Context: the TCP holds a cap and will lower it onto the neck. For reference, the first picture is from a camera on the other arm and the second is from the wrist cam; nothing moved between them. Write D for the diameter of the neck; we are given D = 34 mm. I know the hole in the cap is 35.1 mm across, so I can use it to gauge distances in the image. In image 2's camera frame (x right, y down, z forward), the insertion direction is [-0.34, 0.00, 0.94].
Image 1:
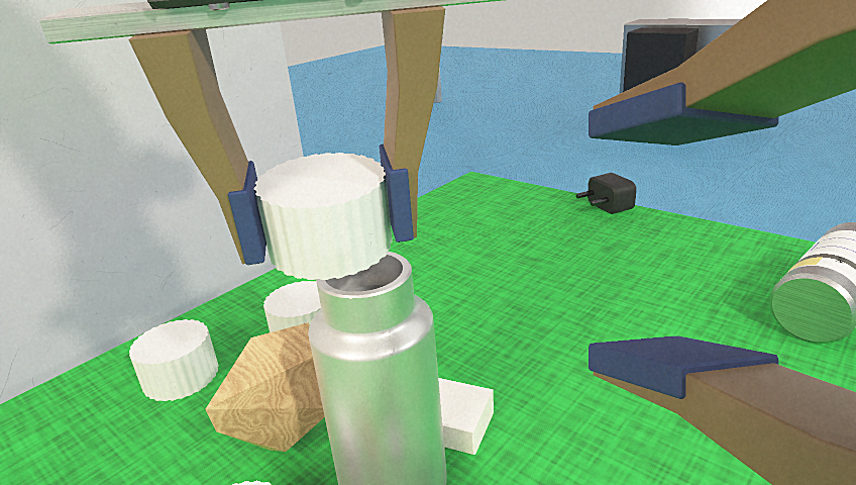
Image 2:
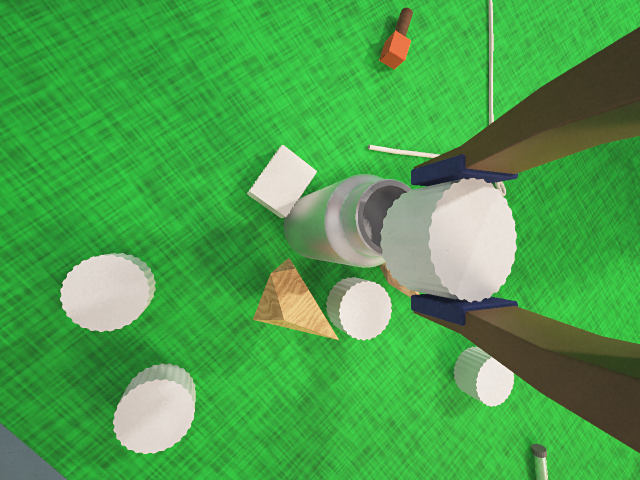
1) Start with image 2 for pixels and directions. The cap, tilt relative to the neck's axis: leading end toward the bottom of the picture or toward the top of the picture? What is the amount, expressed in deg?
0°

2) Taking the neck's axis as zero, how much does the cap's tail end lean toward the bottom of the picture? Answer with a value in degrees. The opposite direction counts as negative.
0

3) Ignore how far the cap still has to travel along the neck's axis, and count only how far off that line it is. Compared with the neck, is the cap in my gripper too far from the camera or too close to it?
It's too far from the camera.

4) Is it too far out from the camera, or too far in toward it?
Too far out from the camera, 4.5 mm.

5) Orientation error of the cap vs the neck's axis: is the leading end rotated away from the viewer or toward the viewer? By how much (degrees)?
toward, 5°

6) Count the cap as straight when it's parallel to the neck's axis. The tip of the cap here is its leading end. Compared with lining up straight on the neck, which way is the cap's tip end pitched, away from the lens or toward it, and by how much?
Toward the lens, 5°

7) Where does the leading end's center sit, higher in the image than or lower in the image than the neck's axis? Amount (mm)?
lower, 9.8 mm

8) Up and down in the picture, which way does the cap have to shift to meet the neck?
Up
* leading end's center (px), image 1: [331, 245]
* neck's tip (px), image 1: [363, 271]
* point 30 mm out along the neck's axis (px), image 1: [352, 192]
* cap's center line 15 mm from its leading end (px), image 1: [324, 205]
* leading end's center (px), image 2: [422, 240]
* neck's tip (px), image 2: [391, 217]
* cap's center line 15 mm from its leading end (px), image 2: [453, 239]
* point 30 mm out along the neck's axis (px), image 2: [439, 212]
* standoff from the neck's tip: 14.4 mm
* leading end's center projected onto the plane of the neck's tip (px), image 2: [401, 240]
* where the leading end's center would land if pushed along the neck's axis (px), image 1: [337, 282]

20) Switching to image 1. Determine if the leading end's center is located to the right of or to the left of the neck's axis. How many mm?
left, 9.6 mm

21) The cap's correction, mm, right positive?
9.6 mm
